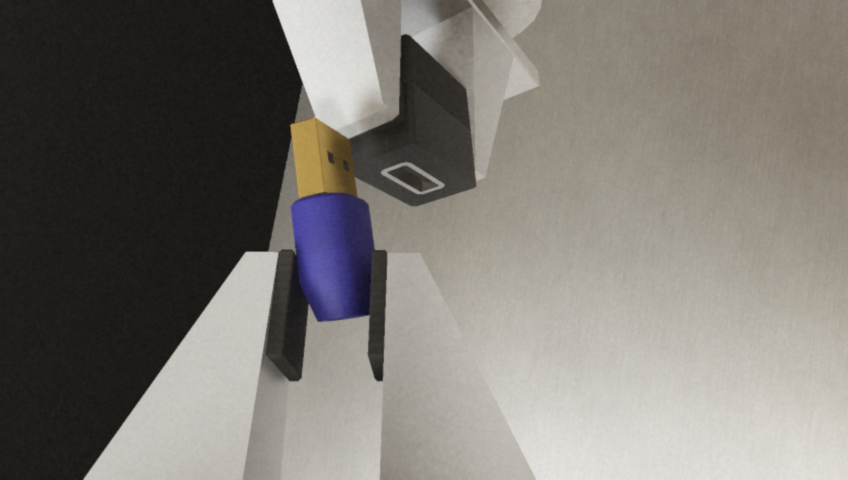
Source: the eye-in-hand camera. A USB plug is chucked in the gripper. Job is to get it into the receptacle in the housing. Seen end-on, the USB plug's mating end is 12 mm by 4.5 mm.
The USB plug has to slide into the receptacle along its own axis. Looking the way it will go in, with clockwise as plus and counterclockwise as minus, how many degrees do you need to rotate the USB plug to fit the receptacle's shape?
-14°
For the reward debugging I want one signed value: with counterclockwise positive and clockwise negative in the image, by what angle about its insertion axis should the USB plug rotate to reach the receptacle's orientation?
14°
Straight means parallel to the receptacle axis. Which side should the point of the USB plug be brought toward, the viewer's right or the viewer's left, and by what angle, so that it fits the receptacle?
The viewer's right, 6°
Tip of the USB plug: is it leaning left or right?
Left.
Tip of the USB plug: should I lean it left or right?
Right.
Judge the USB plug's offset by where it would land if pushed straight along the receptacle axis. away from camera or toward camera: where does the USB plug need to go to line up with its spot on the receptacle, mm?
away from camera, 21.2 mm
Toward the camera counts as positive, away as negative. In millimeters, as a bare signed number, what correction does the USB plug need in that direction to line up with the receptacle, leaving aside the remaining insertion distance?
-21.2
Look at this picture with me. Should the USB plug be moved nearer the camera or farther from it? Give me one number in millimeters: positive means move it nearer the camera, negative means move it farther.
-21.2 mm
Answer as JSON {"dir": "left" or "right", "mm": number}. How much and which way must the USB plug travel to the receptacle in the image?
{"dir": "right", "mm": 16.1}
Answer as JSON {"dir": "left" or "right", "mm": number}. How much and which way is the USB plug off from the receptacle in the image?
{"dir": "left", "mm": 16.1}
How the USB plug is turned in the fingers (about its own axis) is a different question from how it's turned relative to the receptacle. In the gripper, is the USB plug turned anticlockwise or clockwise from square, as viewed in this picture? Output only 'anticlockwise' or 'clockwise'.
anticlockwise
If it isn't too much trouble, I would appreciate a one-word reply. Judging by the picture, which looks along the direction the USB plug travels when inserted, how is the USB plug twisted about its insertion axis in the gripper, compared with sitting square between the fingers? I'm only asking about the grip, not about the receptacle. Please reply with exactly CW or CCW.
CCW
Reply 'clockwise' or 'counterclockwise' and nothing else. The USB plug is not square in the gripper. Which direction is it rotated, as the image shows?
counterclockwise
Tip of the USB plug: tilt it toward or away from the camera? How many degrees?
Away, 10°
